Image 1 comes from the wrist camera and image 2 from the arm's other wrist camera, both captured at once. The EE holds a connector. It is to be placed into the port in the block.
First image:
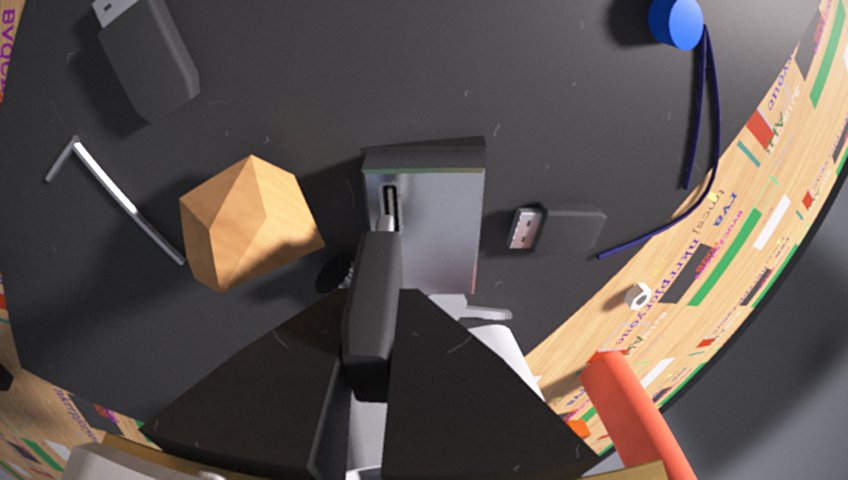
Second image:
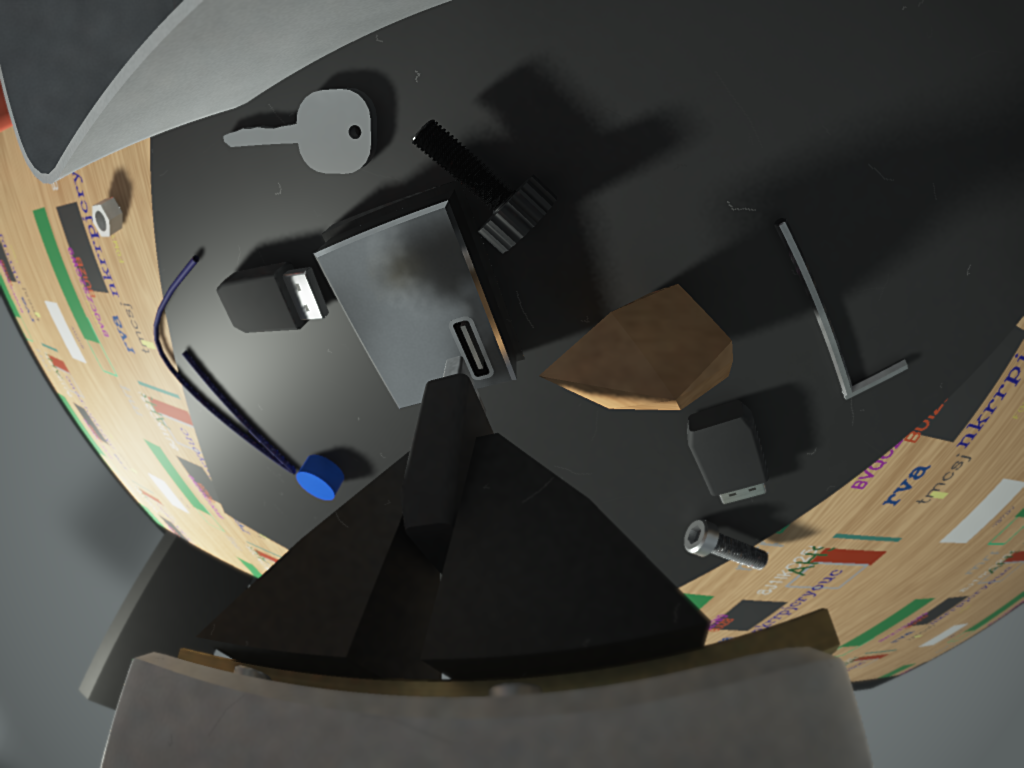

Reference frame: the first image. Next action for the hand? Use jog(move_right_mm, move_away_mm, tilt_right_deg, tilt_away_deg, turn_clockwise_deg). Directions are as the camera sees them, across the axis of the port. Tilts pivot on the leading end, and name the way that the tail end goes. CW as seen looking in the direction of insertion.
jog(0.1, 0.0, 0, 0, -1)
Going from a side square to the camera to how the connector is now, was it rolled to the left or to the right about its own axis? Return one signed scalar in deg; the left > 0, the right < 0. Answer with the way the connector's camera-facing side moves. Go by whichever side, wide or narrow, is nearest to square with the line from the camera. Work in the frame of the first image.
+10
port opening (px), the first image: (391, 209)
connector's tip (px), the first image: (386, 241)
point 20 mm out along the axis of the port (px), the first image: (386, 247)
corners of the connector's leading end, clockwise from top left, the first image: (377, 214), (392, 214), (395, 265), (381, 264)
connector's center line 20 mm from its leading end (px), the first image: (380, 289)
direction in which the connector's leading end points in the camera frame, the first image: [0.00, -0.60, 0.80]
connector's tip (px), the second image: (467, 386)
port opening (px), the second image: (471, 349)
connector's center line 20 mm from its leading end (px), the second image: (460, 444)
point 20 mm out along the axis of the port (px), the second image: (465, 394)
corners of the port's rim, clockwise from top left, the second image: (451, 323), (468, 319), (490, 373), (475, 377)
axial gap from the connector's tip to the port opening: 16.9 mm
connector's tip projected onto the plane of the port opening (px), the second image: (472, 349)
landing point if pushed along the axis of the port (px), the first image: (390, 209)
